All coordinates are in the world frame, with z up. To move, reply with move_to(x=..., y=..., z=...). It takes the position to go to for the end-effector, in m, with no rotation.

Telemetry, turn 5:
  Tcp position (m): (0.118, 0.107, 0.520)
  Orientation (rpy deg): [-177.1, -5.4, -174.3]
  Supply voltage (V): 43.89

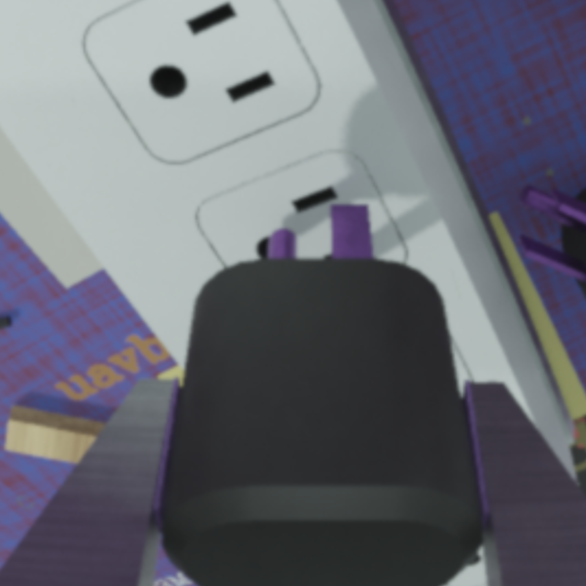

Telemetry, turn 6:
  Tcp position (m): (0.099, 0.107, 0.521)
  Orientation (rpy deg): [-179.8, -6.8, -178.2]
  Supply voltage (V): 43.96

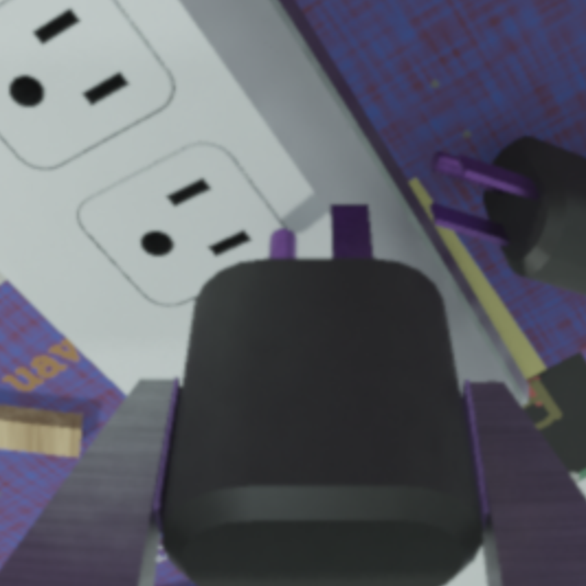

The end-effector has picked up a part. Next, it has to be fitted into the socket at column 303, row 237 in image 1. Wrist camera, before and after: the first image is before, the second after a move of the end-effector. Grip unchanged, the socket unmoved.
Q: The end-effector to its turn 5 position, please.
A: move_to(x=0.118, y=0.107, z=0.520)
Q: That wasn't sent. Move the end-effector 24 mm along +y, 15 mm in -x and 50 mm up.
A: move_to(x=0.084, y=0.131, z=0.571)
